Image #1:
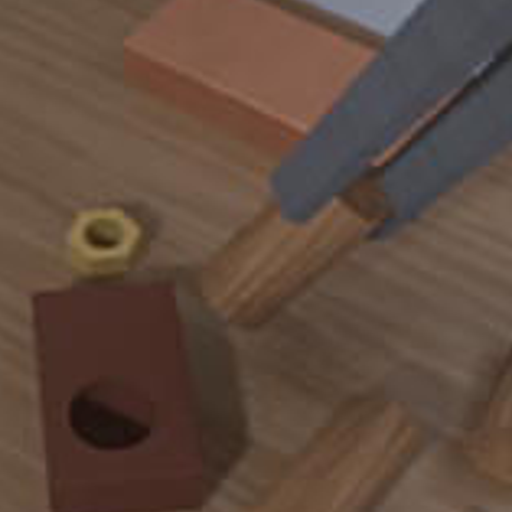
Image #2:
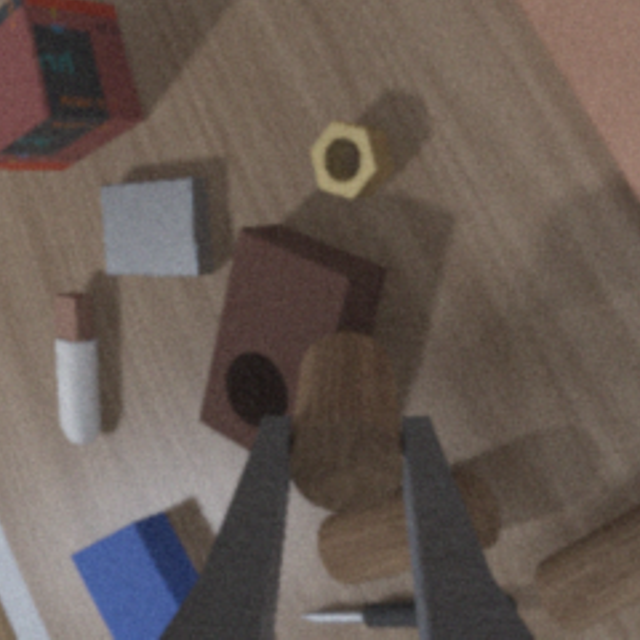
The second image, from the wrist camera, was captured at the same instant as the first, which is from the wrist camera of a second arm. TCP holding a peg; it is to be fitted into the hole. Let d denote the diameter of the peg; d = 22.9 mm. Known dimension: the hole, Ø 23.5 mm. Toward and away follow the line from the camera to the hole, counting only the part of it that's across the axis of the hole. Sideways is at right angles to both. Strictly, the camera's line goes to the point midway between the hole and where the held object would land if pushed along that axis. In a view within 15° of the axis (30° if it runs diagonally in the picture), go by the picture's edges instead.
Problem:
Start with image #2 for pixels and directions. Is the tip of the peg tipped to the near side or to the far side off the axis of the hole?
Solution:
Far side
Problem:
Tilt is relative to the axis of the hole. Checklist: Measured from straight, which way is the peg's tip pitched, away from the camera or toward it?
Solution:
The tip is pitched 28° away from the camera.
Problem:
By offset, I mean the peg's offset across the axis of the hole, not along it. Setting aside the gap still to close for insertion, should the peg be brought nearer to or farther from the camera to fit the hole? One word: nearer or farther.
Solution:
farther
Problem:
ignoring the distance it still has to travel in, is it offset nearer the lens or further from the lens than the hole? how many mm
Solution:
nearer the lens, 43 mm
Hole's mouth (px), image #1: (112,413)
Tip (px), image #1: (234,295)
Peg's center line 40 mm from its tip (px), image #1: (336,201)
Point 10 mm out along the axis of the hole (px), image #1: (112,390)
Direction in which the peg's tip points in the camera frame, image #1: [-0.54, 0.52, 0.66]
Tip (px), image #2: (346,374)
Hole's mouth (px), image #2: (255,390)
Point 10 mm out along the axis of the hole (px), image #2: (232,398)
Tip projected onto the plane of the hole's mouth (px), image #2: (375,362)
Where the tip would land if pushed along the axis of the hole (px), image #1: (230,328)
